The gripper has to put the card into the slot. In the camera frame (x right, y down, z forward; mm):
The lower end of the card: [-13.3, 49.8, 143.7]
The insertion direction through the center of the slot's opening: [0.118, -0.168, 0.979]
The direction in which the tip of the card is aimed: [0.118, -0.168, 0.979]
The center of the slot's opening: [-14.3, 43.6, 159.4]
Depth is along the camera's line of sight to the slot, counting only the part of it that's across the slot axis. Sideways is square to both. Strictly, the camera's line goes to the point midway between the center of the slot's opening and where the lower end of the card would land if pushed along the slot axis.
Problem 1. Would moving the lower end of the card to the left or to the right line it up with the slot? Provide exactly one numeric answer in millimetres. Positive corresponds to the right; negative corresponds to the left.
-4.1

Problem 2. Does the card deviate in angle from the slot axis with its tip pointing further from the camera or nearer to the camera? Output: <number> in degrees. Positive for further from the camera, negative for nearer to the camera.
0

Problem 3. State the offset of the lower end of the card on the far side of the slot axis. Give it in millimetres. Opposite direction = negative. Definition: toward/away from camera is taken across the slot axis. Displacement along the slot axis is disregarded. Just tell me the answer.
2.0
